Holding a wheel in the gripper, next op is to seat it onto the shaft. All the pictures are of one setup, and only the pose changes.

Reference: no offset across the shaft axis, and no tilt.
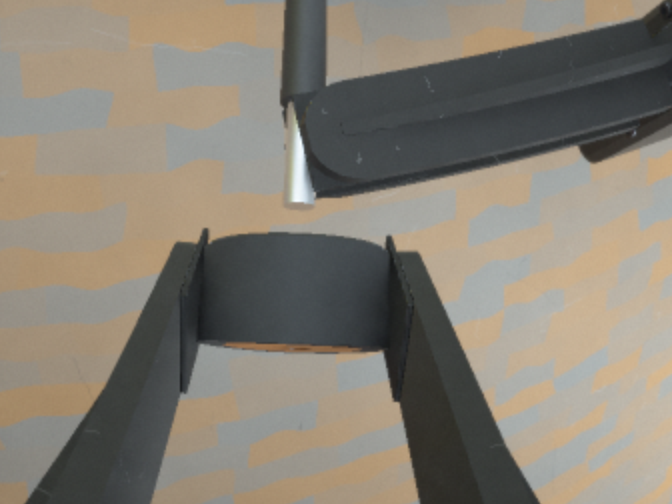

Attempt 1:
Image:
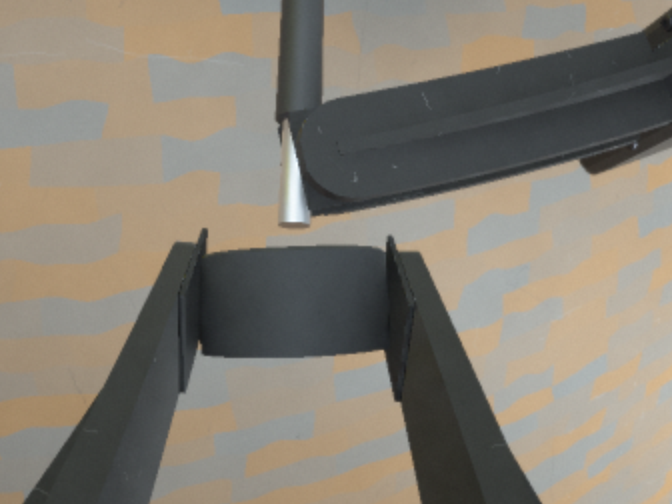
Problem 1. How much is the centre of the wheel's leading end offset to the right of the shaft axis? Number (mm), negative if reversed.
0.0

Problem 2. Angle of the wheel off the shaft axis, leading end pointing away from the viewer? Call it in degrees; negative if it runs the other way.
-5.4
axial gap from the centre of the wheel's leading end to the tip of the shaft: 6.9 mm

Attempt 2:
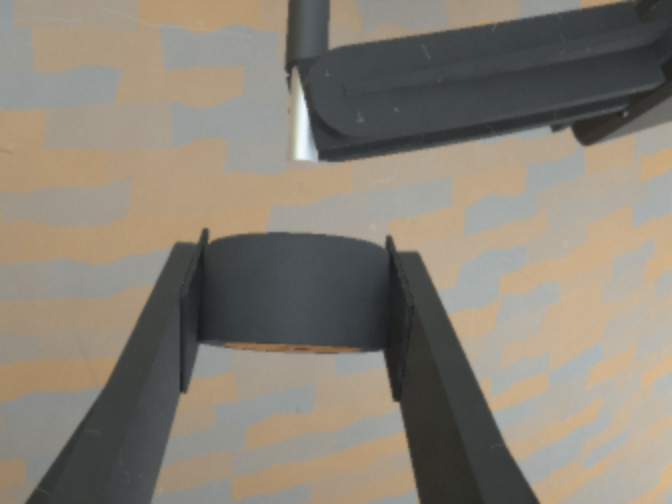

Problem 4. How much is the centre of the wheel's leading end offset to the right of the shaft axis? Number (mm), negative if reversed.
-0.1

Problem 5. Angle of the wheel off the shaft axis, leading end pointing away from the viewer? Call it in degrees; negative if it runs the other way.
-1.3
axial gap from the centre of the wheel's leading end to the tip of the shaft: 21.5 mm

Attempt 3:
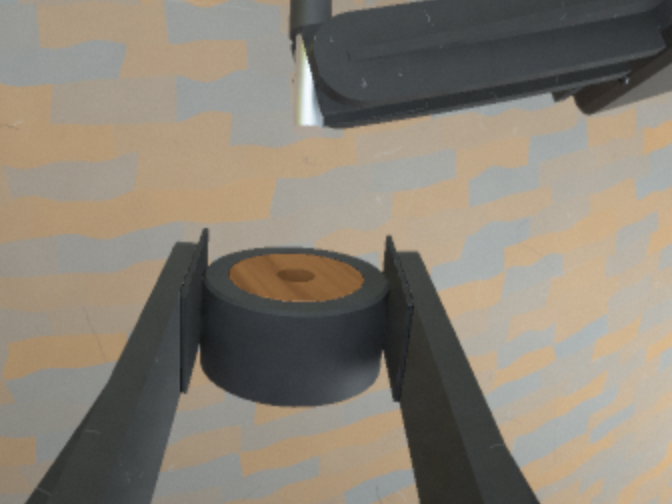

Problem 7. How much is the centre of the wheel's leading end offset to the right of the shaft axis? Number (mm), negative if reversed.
-1.2

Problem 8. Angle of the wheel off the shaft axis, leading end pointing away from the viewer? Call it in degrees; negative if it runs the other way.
-30.6
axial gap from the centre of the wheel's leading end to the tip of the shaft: 34.9 mm

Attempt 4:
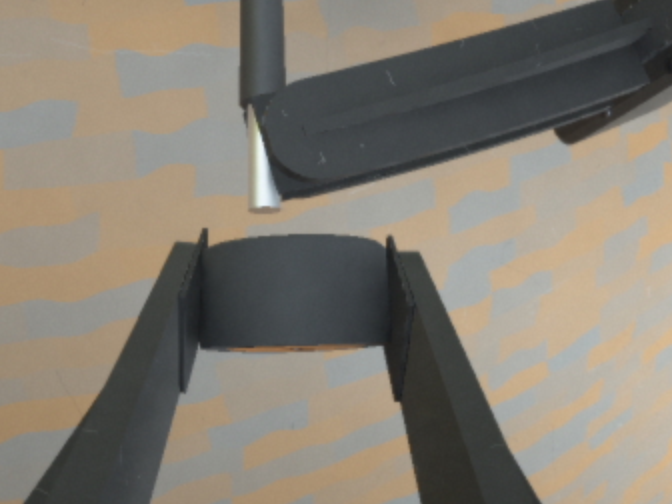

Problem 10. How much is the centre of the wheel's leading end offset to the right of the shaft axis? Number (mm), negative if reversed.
6.1

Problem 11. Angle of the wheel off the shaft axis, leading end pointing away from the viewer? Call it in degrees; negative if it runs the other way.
0.0
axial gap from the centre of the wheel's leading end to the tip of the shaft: 9.1 mm

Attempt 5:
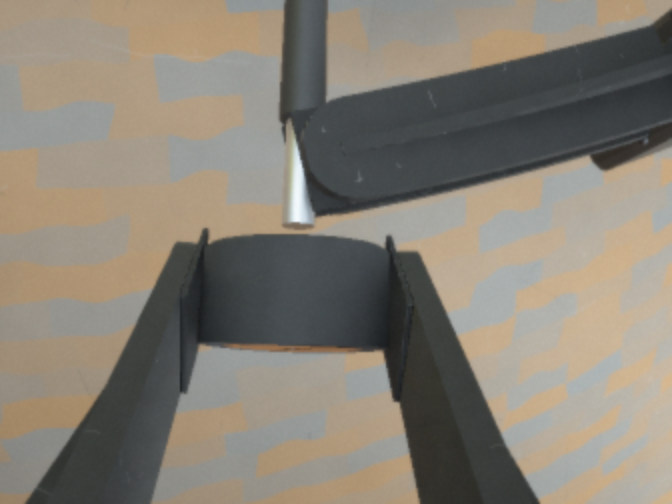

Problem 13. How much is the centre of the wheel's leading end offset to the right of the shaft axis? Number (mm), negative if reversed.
-0.1

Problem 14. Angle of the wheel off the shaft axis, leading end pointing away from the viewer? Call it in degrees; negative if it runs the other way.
-0.1
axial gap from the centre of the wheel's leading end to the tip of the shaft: 5.6 mm

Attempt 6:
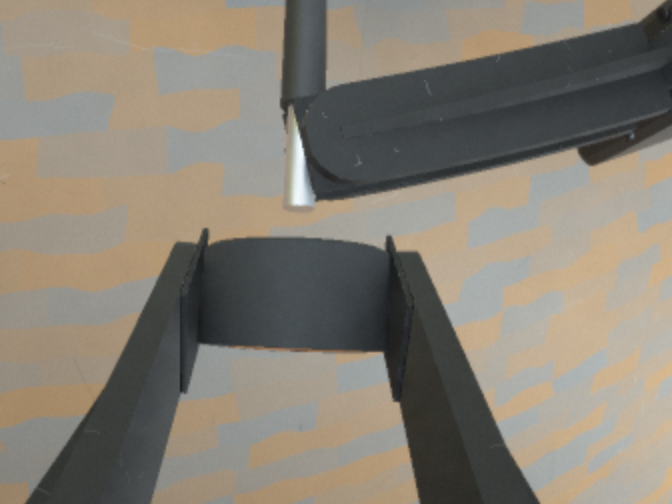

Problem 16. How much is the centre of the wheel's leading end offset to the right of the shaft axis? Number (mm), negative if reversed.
0.0

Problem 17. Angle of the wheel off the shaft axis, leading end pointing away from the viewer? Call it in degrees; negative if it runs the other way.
-2.0
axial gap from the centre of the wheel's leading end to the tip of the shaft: 10.7 mm

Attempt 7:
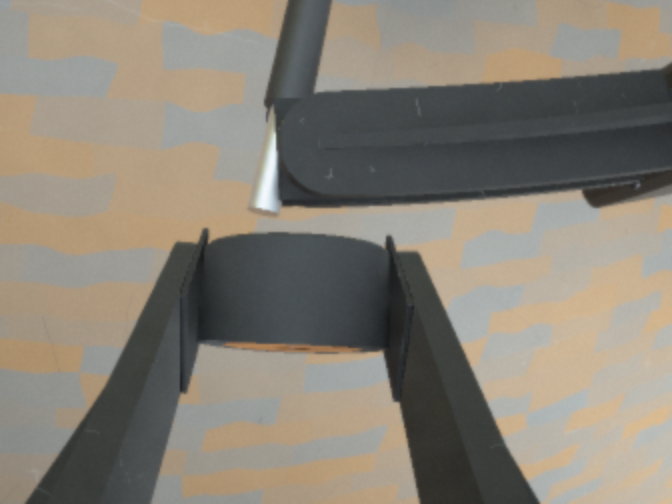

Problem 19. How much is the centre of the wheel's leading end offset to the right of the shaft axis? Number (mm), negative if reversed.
9.1

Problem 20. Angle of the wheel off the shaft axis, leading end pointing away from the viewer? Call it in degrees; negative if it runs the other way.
2.3
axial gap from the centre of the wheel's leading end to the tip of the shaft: 6.8 mm
